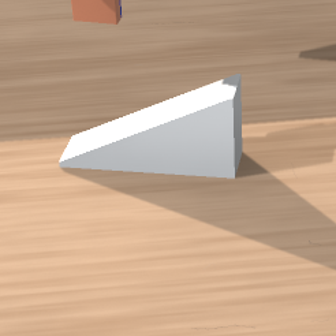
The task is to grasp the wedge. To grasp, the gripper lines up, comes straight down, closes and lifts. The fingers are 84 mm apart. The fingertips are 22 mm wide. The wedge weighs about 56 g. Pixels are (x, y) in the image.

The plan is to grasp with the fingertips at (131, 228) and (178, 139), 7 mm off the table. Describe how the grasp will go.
A finger hits the wedge on the way in.
